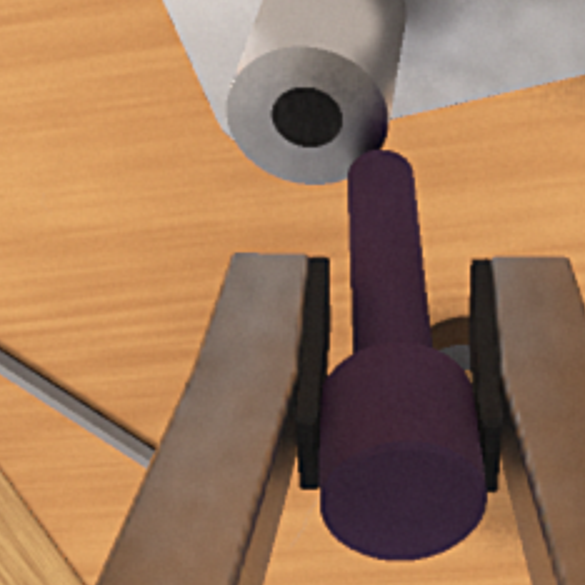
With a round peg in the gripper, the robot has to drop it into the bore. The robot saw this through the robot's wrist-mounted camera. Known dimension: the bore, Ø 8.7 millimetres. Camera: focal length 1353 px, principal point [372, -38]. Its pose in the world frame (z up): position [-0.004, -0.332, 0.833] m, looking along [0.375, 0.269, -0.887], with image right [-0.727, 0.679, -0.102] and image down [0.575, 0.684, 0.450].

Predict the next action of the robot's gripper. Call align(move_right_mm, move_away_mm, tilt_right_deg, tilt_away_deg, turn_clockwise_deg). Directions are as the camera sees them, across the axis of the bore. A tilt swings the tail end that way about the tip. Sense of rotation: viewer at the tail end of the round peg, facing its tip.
align(-10.1, -5.1, -8, 2, 0)
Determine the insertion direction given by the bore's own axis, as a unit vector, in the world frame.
[0.00, 0.00, -1.00]
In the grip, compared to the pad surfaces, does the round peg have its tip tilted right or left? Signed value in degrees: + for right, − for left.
-3
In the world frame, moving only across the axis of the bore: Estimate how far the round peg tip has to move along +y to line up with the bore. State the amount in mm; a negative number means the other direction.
-11.2
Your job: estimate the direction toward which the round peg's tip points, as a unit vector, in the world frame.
[0.10, -0.09, -0.99]
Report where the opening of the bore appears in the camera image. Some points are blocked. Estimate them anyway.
[307, 117]
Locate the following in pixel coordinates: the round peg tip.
[380, 177]
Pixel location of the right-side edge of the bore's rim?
[342, 125]
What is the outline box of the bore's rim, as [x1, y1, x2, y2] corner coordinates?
[271, 87, 342, 147]
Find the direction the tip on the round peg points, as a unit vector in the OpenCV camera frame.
[-0.04, -0.45, 0.89]
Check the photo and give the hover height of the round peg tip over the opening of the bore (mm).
1.7
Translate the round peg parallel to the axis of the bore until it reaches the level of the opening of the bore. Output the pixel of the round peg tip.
[381, 169]
